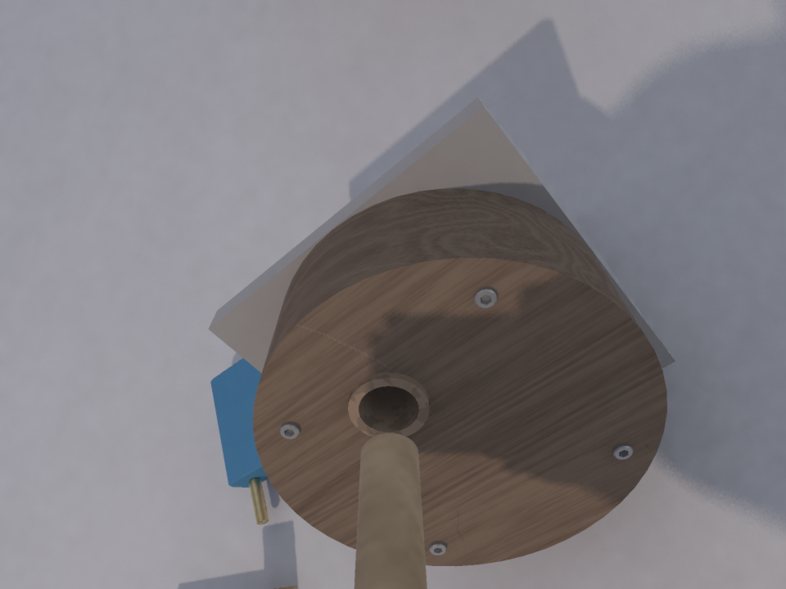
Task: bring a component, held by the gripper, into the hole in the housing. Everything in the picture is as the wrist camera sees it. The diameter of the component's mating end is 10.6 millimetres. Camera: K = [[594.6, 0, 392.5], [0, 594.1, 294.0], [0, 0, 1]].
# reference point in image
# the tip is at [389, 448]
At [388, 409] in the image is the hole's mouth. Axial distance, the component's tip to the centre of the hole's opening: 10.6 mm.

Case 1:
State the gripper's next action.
It's lined up and straight, so slide it straight in.
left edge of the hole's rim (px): [358, 409]
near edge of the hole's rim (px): [388, 386]
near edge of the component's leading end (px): [389, 433]
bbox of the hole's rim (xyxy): [358, 386, 418, 432]
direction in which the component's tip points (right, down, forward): [-0.01, -0.51, 0.86]
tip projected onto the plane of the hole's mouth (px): [389, 409]
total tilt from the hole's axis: 1°
